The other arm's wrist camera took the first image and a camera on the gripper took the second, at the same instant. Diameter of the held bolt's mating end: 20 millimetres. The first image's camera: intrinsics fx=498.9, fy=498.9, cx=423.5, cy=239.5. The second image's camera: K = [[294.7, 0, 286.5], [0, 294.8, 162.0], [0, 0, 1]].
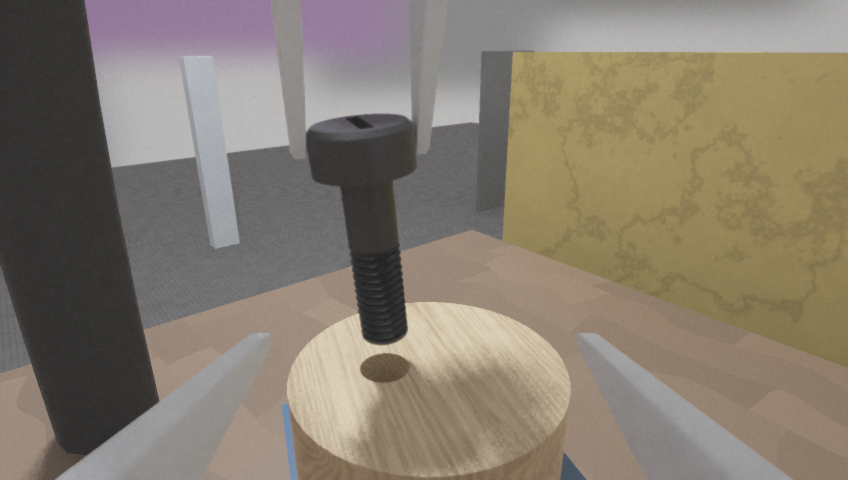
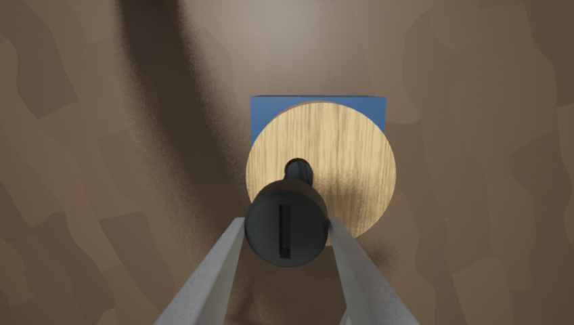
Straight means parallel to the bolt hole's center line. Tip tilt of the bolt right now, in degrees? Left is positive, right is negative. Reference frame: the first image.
-4°
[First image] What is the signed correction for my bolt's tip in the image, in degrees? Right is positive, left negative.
-4°
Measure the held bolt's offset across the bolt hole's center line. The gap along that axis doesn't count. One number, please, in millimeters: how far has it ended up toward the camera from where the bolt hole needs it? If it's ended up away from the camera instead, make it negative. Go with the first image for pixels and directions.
-2.3 mm
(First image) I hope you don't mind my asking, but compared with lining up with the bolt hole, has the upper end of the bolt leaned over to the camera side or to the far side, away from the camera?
Camera side
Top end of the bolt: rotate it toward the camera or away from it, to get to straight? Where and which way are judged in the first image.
Away
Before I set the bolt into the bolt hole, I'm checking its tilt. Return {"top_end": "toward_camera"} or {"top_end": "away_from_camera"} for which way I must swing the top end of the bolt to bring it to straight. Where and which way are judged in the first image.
{"top_end": "away_from_camera"}
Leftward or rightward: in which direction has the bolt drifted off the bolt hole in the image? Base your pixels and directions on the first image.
Rightward
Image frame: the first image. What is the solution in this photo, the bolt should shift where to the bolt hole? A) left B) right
A
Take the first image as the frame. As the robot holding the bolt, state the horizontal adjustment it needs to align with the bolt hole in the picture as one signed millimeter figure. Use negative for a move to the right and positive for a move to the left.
+0.7 mm
